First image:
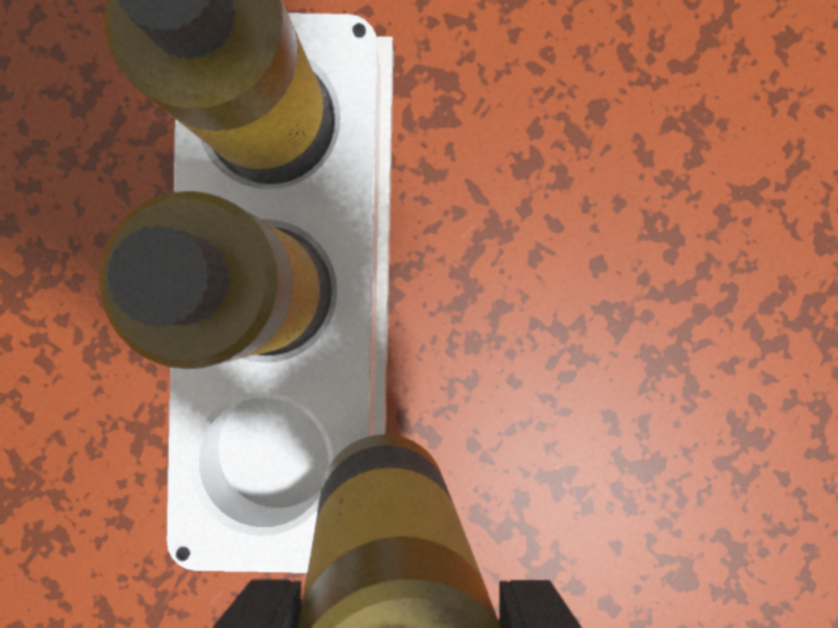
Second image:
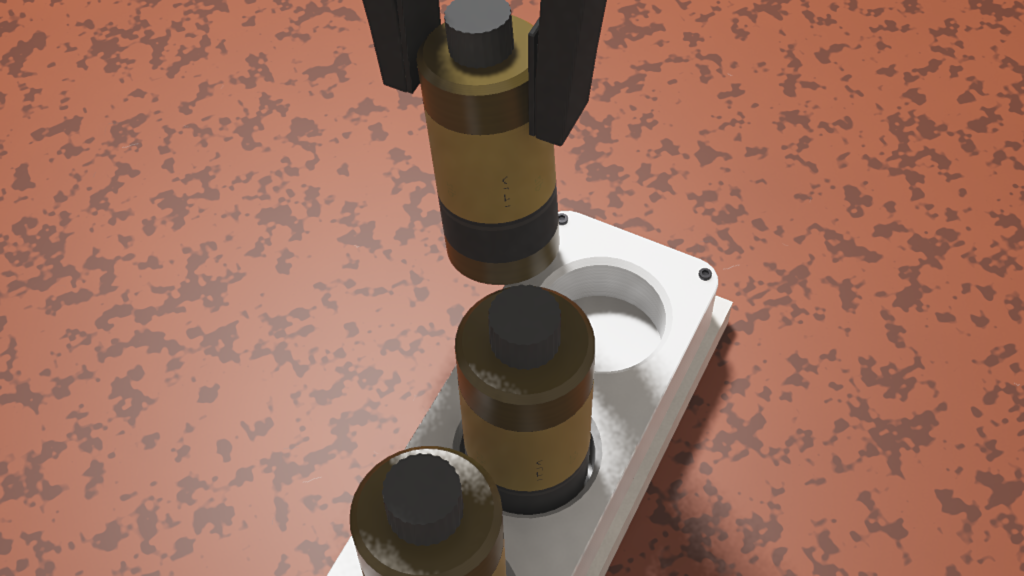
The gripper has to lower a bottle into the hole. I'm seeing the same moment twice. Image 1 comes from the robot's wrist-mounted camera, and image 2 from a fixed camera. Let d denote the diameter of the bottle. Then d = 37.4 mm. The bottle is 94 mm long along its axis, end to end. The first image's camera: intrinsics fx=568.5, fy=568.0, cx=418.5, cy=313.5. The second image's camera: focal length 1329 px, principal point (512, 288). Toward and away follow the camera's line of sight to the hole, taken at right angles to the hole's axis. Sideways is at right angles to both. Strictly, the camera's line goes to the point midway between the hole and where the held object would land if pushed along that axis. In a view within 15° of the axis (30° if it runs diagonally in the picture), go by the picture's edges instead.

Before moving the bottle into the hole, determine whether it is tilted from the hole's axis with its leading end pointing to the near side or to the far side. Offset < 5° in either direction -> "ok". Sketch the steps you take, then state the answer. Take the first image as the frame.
Leading end at (383, 491)
50 mm back along its center line: (392, 584)
If it were straight, that would be at (368, 564)
The difference has a component of 6.1 px to the far side
At about 4.6 px/mm, that's 6.1 / 4.6 = 1.3 mm
Its back end leans asin(1.3 / 50) = 1° that way, so its leading end points to the near side
Answer: ok

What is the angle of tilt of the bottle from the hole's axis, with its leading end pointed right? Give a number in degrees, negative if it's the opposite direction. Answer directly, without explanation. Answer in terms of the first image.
-8

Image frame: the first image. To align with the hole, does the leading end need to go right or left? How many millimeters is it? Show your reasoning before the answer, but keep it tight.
Leading end at (383, 491), hole at (261, 464)
Gap along the axis ≈ 5.8 mm
Pushed straight in, it lands at (384, 486)
Its miss has a component of 116.5 px right
Scale that way ≈ 3.18 px/mm
Offset = 116.5 / 3.18 = 36.6 mm
Answer: 36.6 mm left
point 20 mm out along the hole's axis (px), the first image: (242, 483)
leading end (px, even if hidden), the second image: (503, 246)
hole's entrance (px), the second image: (602, 313)
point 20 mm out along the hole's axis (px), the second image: (604, 277)
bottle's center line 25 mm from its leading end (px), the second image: (497, 192)
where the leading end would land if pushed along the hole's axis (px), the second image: (504, 257)

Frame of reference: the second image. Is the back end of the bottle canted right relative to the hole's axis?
no
